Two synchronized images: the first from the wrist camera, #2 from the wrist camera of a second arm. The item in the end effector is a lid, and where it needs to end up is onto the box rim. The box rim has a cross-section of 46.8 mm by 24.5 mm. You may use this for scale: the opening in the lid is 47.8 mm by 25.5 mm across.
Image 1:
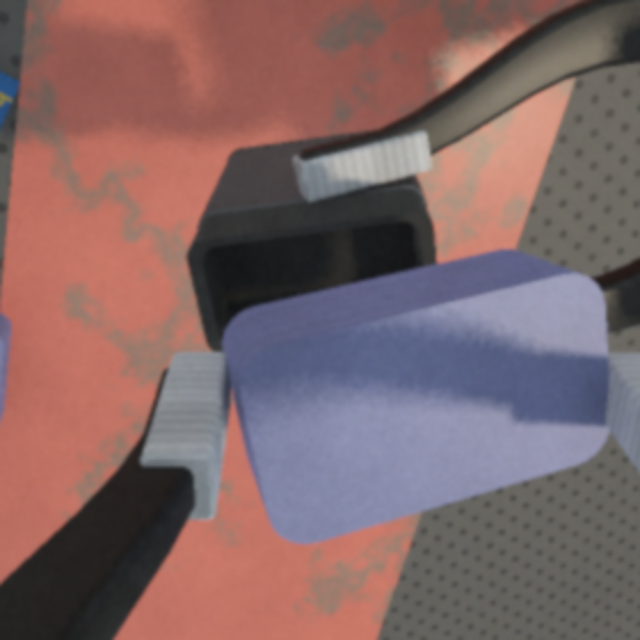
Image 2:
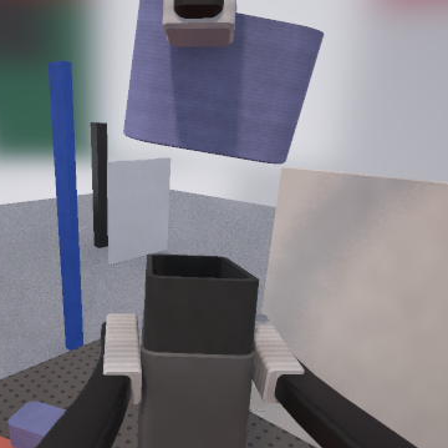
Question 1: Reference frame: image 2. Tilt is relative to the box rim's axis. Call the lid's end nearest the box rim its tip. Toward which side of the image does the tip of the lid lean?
Left
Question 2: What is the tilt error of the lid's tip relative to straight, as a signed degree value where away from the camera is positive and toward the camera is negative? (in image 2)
+14°
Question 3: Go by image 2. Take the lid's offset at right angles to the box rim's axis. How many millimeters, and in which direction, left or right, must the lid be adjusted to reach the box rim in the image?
1.3 mm, right
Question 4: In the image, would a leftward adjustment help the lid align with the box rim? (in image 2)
No
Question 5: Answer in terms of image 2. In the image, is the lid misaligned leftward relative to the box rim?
Yes
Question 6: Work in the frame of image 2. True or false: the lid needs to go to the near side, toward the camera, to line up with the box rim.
False
